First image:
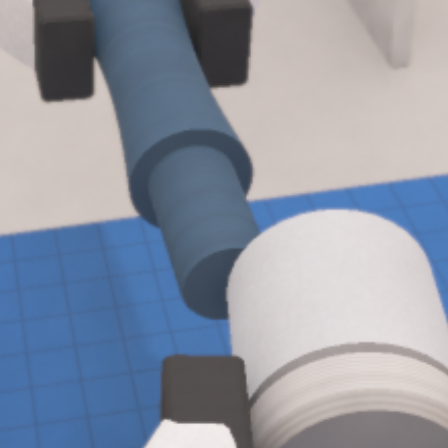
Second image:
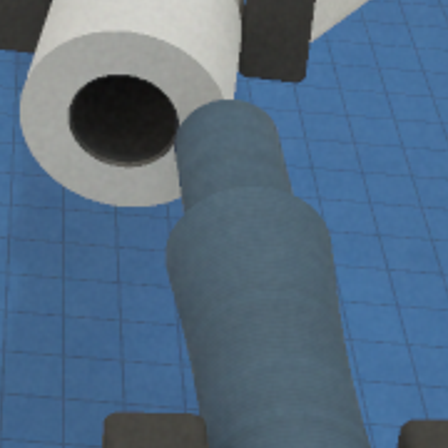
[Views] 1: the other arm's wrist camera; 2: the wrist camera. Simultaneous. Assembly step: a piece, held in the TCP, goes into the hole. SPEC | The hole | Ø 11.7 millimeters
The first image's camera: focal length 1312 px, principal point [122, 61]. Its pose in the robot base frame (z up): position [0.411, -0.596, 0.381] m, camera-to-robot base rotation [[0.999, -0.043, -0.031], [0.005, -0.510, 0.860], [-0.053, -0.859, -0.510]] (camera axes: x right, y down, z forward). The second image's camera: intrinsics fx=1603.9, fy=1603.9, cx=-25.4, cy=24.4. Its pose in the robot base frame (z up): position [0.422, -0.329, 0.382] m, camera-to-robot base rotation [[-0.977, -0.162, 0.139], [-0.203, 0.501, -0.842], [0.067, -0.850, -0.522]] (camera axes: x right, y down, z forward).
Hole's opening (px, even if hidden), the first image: [329, 291]
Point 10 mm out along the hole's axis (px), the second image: [111, 173]
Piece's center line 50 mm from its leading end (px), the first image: [148, 62]
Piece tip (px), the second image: [225, 140]

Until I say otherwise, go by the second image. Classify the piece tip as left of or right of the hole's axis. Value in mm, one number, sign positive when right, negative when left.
12

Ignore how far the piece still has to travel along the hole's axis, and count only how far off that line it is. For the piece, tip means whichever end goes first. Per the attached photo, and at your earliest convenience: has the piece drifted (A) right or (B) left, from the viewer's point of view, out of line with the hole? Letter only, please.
A
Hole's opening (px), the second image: [123, 121]
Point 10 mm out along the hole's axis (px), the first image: [318, 237]
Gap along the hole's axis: 1 mm

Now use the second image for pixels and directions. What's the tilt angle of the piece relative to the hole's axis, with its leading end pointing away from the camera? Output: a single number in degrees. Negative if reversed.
2

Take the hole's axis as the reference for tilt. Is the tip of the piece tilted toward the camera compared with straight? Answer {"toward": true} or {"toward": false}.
{"toward": false}
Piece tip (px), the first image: [228, 284]
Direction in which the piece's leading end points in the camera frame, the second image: [0.03, -0.50, 0.87]
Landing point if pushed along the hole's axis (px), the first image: [229, 291]
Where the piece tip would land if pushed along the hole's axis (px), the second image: [226, 135]

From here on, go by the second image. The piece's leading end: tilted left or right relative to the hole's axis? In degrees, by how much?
Left, 10 degrees

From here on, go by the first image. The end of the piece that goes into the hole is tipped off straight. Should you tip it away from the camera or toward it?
toward

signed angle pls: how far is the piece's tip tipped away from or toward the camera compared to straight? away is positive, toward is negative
+3°
